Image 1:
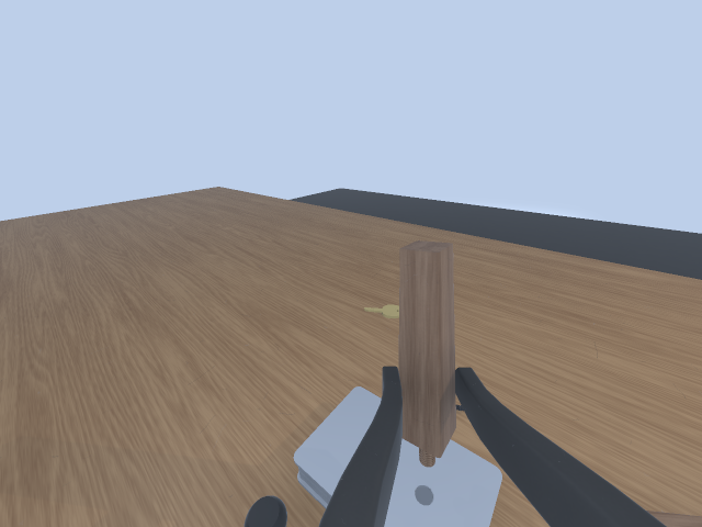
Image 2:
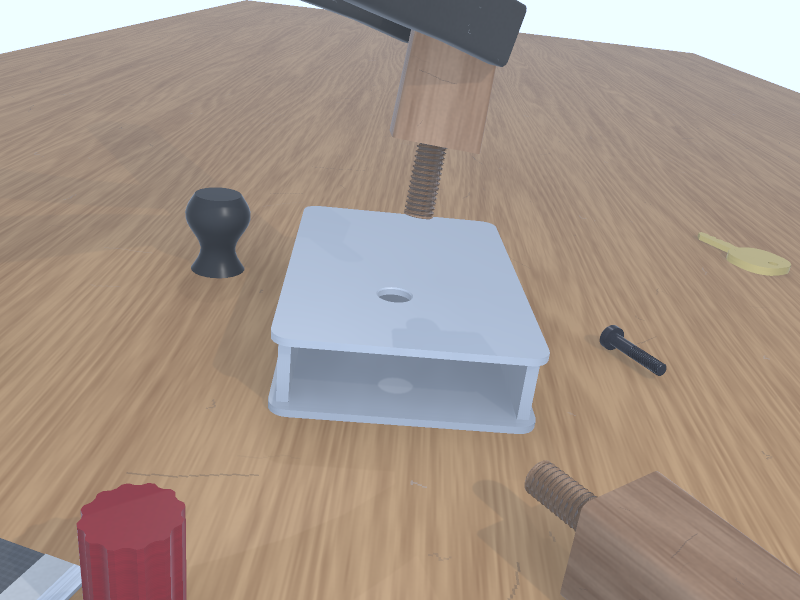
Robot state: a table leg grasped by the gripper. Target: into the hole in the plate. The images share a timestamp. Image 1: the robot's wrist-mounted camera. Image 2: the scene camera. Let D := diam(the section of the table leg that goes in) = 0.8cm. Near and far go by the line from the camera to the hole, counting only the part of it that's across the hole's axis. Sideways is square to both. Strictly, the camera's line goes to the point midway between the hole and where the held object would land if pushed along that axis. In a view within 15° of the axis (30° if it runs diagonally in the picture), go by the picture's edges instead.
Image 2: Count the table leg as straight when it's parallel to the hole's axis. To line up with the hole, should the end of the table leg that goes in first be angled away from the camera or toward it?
away
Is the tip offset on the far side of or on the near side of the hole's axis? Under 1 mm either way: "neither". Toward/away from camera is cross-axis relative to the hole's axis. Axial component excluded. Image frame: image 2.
Far side
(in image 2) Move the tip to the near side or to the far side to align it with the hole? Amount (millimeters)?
1.9 mm to the near side
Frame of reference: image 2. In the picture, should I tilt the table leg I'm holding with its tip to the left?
No
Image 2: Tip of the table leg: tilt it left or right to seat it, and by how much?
Right by 4°
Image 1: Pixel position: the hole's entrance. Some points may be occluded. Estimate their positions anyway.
[424, 494]
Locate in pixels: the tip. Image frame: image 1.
[427, 460]
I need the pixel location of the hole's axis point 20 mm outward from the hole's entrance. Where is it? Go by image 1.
[426, 471]
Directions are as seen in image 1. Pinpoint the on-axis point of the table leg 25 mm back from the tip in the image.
[427, 420]
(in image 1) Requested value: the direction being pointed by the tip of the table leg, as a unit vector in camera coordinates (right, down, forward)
[0.08, 0.96, 0.28]
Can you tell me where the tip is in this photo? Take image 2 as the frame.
[418, 215]
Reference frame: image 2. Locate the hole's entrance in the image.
[394, 294]
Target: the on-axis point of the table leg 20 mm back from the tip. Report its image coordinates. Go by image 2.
[433, 137]
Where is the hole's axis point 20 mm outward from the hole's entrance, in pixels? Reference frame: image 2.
[402, 223]
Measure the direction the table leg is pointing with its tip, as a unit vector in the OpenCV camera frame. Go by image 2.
[-0.19, 0.94, 0.30]
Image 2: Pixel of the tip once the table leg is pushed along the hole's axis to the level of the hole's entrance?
[408, 293]
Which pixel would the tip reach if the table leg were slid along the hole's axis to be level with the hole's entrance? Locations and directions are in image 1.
[424, 485]
